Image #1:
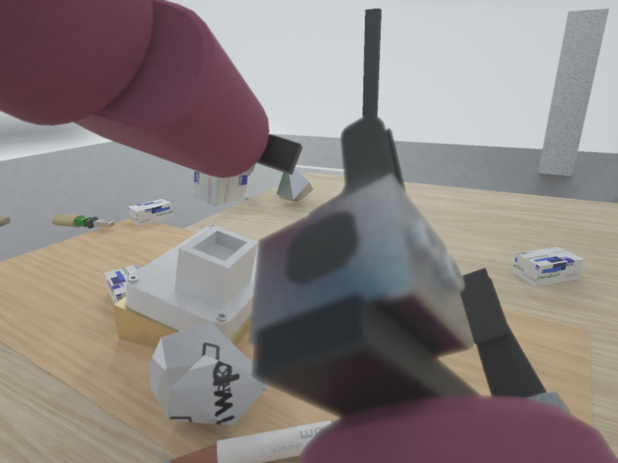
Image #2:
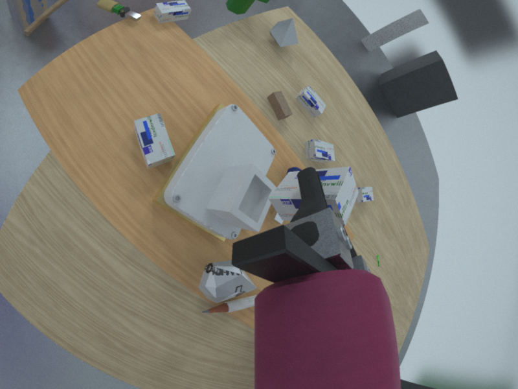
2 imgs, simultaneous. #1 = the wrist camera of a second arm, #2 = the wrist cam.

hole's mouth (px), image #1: [220, 244]
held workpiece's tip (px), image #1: [219, 197]
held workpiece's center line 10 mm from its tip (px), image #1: [221, 181]
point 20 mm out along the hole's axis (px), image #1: [225, 217]
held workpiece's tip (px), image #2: [285, 195]
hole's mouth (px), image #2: [256, 198]
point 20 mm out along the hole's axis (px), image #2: [276, 200]
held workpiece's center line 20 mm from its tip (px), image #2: [311, 195]
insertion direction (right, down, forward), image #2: [-0.71, -0.03, 0.70]
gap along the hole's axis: 0.031 m
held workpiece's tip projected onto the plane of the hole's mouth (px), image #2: [251, 194]
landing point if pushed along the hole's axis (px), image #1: [213, 241]
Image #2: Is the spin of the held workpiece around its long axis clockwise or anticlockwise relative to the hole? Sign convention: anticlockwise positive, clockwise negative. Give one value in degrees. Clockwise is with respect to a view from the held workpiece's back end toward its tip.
-16
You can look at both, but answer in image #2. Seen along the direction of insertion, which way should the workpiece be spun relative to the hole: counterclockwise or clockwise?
It should be spun counterclockwise.
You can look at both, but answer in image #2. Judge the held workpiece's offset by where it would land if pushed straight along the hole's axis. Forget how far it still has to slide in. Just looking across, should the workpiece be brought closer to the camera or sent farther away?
farther away
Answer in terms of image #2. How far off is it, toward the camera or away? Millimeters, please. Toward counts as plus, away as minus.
+5 mm
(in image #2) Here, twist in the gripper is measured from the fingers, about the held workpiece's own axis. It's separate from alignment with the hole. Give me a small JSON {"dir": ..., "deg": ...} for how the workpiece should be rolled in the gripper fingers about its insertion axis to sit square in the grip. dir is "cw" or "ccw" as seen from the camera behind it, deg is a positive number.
{"dir": "ccw", "deg": 16}
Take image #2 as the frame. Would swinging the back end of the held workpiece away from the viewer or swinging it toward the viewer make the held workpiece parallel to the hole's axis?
away
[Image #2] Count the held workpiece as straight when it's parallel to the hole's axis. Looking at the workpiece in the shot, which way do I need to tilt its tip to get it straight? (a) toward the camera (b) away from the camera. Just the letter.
a
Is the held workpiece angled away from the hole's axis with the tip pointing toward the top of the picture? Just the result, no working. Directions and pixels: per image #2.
no
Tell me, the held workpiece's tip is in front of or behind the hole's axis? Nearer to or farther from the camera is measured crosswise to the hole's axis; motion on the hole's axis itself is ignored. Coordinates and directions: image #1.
behind
